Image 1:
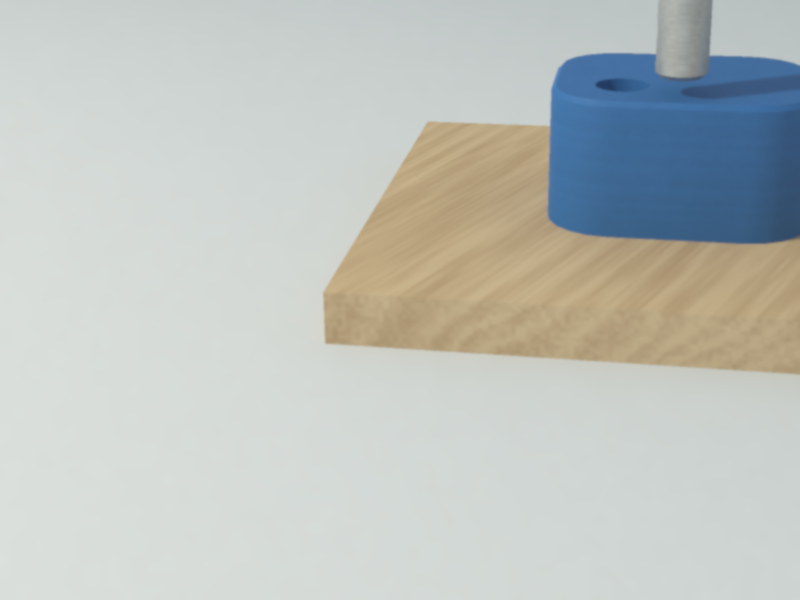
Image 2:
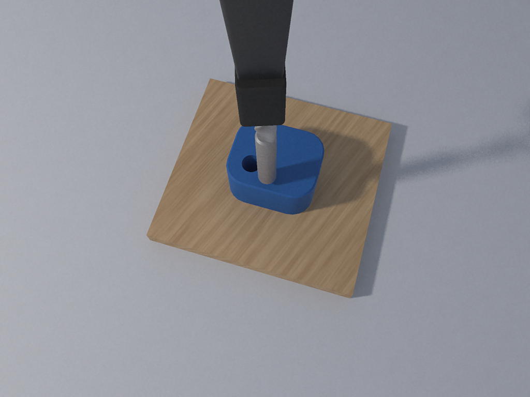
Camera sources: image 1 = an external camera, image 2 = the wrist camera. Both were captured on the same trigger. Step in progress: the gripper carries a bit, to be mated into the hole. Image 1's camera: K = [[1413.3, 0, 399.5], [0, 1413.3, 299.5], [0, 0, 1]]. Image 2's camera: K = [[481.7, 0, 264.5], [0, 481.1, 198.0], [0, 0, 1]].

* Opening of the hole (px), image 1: (622, 85)
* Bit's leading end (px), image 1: (681, 76)
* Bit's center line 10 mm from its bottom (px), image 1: (684, 11)
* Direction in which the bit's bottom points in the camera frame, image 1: [0.03, 0.92, 0.39]
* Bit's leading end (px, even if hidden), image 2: (267, 176)
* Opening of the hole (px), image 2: (251, 163)
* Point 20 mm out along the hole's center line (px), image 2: (249, 142)
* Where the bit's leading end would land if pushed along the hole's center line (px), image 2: (267, 179)
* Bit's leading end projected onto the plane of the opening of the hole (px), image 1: (680, 95)
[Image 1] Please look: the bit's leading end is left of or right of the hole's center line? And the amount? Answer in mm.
9.1 mm right
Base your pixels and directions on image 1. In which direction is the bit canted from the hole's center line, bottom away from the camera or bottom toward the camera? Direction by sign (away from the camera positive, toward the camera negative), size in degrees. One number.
1
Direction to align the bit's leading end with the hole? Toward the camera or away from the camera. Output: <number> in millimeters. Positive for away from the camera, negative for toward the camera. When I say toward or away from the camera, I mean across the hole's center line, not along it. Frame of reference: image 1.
5.5
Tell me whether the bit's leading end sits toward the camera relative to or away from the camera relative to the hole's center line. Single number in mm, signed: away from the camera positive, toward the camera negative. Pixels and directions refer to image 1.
-5.5
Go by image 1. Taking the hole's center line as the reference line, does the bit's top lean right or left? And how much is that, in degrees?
1° left
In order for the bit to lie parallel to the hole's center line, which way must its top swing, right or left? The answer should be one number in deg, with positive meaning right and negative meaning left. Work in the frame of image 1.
1
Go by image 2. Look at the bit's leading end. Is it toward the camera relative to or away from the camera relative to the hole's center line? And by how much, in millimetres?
8.1 mm toward
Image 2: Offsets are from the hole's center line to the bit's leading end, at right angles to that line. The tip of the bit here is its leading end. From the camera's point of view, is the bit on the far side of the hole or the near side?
The near side
